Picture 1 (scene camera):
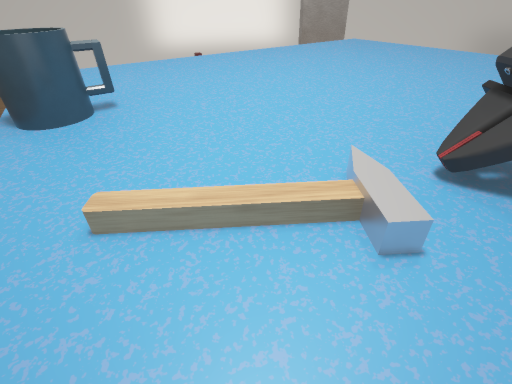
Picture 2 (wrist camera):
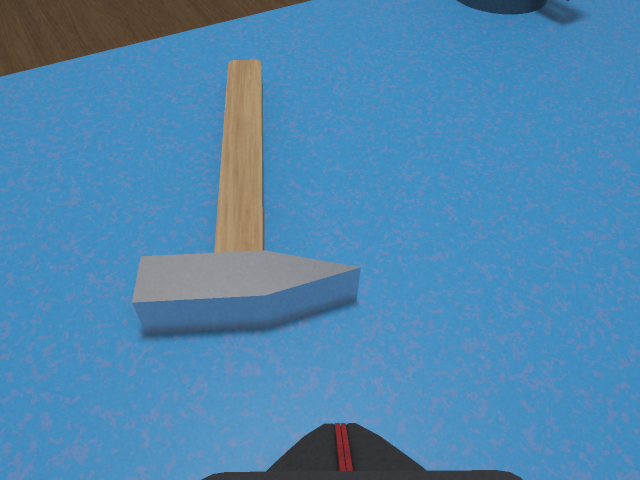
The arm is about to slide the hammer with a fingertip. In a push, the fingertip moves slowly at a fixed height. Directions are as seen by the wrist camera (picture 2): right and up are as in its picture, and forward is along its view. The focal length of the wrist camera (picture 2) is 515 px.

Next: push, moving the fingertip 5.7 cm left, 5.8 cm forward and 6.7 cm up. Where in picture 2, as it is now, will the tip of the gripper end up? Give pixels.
(199, 228)

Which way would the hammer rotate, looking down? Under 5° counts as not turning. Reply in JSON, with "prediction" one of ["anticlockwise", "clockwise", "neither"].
{"prediction": "neither"}

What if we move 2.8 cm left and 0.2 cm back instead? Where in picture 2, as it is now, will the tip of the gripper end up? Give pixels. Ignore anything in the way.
(249, 445)

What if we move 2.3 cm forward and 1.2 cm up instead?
(337, 383)
